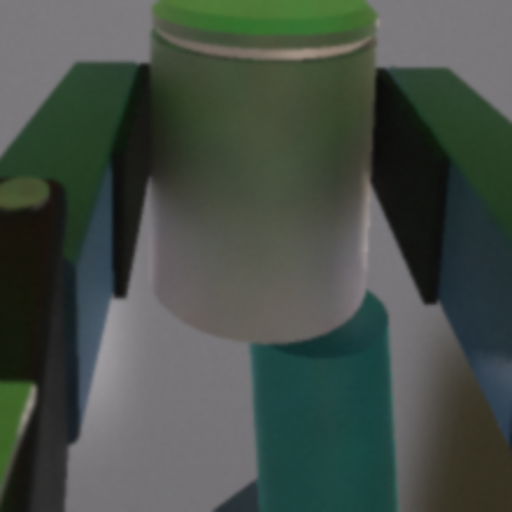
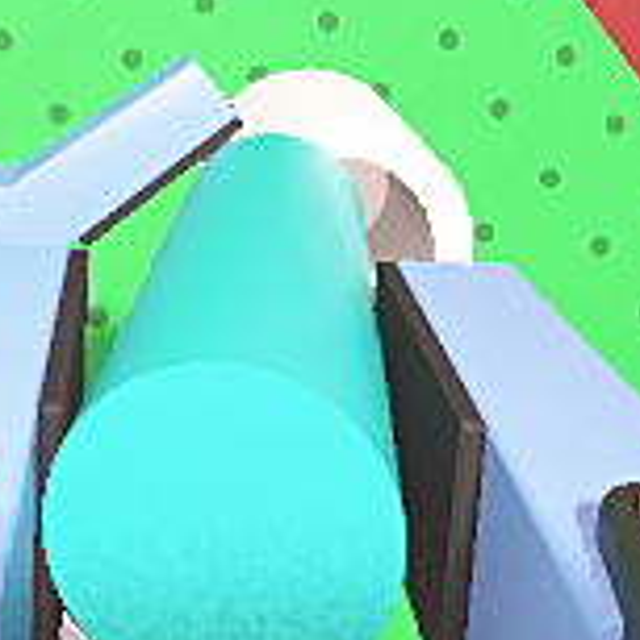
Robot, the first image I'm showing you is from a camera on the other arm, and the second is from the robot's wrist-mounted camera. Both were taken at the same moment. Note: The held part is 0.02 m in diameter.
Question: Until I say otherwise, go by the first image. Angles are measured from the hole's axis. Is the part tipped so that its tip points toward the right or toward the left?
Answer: Its tip points toward the left.

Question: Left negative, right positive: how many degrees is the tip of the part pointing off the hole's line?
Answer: -5°

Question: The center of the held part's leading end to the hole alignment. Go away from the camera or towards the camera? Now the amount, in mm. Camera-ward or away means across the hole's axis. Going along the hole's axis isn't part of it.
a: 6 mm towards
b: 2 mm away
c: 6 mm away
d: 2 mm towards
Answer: b

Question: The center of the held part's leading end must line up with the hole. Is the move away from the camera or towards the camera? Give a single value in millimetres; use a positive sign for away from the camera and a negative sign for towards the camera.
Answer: 2
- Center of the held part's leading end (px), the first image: (316,313)
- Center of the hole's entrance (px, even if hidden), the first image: (255,269)
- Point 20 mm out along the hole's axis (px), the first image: (252,394)
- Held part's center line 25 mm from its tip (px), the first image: (326,481)
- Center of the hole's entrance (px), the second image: (336,250)
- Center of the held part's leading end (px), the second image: (273,219)
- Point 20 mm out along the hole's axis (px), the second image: (360,308)
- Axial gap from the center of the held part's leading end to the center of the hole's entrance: 5 mm
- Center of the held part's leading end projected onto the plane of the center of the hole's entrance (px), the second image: (270,208)
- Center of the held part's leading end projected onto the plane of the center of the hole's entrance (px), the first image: (318,283)

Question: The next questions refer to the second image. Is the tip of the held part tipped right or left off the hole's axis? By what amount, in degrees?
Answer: Right, 5°

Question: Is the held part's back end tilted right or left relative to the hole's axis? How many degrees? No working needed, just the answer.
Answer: Left, 5°

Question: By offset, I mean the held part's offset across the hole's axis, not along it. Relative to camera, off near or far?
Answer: Near
